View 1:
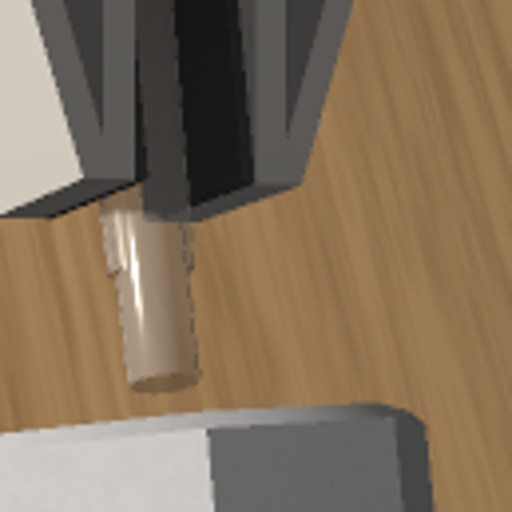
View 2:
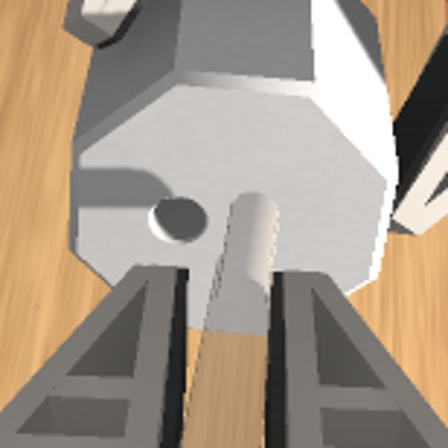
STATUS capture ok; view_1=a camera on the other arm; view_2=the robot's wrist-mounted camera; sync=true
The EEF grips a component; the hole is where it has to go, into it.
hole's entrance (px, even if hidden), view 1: (230, 427)
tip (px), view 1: (164, 384)
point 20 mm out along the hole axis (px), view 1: (200, 92)
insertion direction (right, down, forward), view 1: [0.09, 0.99, -0.05]
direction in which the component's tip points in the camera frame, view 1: [0.11, 0.96, -0.24]
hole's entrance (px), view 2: (178, 220)
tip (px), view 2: (255, 208)
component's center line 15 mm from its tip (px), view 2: (234, 352)
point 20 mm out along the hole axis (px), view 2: (162, 383)
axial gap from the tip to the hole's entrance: 2 mm
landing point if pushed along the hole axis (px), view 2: (255, 191)
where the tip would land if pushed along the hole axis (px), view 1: (168, 426)
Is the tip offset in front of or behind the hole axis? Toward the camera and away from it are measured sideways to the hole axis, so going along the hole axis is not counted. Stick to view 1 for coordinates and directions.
in front
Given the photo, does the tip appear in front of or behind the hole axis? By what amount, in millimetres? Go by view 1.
6 mm in front
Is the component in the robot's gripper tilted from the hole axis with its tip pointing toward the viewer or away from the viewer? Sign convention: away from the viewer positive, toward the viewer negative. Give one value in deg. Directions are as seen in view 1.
-10.9
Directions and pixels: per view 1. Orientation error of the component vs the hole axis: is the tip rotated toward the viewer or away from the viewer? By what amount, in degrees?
10.9° toward
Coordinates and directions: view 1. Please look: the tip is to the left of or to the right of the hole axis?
left
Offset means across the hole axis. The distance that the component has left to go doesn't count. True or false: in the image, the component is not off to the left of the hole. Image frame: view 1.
False
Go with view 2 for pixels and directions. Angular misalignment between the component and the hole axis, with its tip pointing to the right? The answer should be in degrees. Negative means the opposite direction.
+4.7
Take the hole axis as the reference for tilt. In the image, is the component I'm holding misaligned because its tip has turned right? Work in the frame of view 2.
Yes
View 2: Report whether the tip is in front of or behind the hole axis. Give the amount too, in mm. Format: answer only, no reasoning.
3 mm in front
